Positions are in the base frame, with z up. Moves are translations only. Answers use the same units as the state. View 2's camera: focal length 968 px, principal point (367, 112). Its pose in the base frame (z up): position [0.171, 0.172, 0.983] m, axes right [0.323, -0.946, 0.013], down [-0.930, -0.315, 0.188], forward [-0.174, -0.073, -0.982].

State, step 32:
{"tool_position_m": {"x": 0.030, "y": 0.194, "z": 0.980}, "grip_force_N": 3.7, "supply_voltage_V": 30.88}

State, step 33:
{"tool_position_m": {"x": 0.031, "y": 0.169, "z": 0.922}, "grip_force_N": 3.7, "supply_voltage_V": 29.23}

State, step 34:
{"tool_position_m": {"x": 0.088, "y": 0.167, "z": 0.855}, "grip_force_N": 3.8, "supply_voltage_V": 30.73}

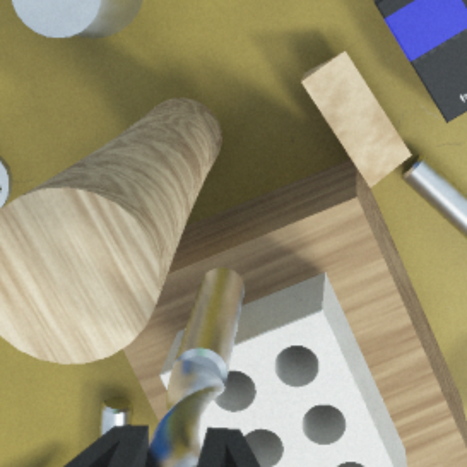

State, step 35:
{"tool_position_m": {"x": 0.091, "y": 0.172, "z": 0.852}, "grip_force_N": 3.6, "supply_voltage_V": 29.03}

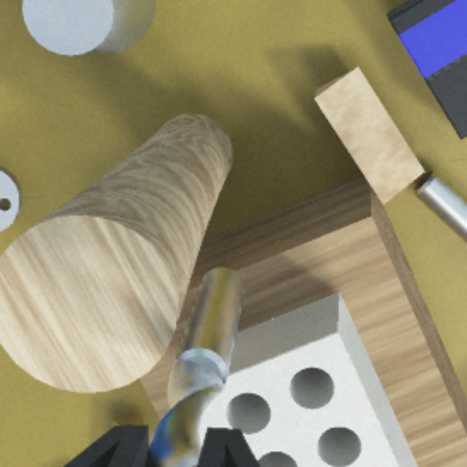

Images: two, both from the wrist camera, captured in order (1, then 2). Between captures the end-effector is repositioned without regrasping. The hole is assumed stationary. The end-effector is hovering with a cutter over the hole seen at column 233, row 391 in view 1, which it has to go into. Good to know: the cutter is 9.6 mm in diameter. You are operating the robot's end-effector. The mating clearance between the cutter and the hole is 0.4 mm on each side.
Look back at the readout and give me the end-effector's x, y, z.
{"x": 0.091, "y": 0.172, "z": 0.852}
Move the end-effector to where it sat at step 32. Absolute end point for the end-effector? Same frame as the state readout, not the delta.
{"x": 0.030, "y": 0.194, "z": 0.980}
